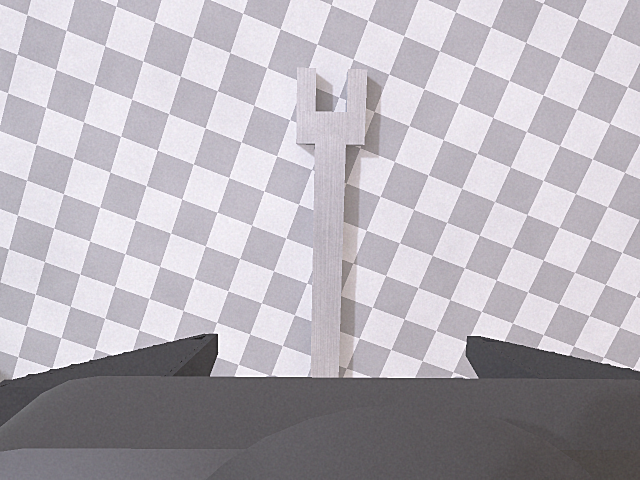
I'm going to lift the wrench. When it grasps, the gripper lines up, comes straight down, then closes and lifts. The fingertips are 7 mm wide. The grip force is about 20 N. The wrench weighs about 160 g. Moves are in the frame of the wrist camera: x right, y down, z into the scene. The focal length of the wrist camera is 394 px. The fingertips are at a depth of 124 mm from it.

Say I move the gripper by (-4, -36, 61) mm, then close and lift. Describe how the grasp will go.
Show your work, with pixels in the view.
Open fingertips: (243, 232) and (409, 234)
Their height above the table: 5 mm
Way in: clear.
The fingers overlap it by 3 mm from their tips.
Width at the pads: 13 mm
Once gripped, the pads press on it head-on.
Weight: about 160 g
Center of mass: (327, 238), 3 mm horizontally from the middle of where it's gripped
The pads can hold that.
Answer: It's held firmly, and lifts cleanly.

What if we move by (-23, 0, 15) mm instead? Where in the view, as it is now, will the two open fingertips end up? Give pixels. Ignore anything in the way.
(163, 332) and (385, 334)

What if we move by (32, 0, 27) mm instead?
(320, 325) and (523, 326)

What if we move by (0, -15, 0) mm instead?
(218, 294) and (466, 296)

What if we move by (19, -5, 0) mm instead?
(279, 327) and (526, 329)
